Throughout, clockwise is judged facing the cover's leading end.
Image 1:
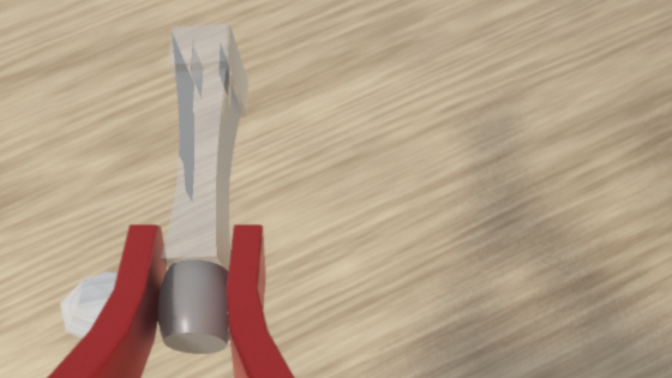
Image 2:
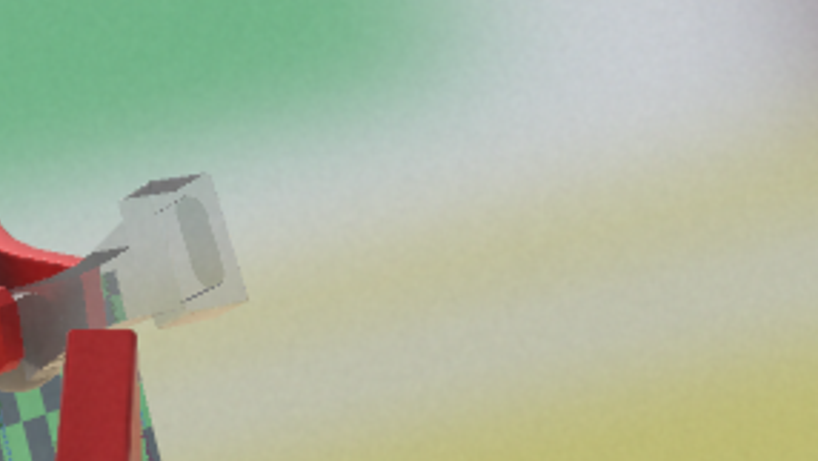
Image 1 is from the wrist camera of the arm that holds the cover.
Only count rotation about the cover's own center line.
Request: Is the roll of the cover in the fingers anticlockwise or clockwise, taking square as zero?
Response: clockwise
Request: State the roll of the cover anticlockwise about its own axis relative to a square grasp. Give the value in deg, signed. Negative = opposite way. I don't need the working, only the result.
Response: -6
